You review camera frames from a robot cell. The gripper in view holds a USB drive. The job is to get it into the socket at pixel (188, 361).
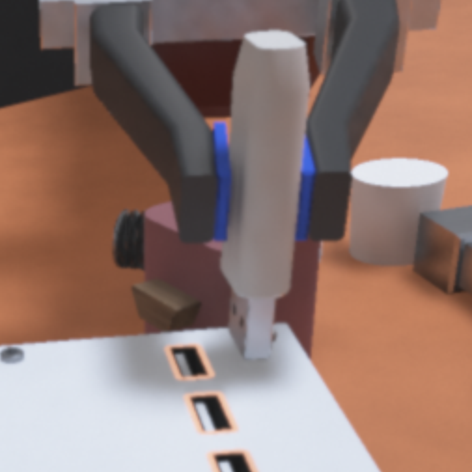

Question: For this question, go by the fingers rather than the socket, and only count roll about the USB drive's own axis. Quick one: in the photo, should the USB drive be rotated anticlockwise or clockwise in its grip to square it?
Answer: It should be rotated clockwise in its grip.
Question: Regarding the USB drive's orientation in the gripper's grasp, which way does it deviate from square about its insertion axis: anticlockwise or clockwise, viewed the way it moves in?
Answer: Anticlockwise
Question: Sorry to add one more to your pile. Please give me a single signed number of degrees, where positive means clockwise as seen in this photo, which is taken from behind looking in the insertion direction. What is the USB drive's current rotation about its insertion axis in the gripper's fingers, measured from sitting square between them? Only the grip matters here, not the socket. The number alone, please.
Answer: -10
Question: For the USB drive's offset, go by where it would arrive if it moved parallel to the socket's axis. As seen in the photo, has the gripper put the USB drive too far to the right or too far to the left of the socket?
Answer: It has put it too far to the right.
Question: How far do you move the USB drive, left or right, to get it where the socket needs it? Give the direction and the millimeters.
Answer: 10.1 mm left
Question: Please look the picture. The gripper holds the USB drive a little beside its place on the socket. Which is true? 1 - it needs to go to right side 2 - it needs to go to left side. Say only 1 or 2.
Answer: 2
